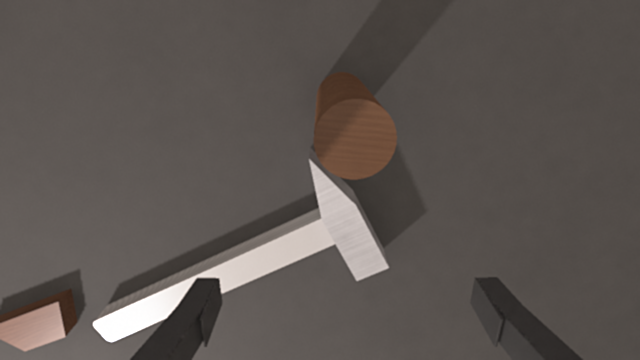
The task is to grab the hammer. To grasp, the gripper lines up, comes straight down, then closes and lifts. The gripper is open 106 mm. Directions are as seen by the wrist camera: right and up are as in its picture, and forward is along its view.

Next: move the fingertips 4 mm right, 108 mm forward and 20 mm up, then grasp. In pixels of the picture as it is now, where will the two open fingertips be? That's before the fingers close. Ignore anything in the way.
[268, 216] and [415, 216]

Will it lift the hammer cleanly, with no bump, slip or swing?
No.
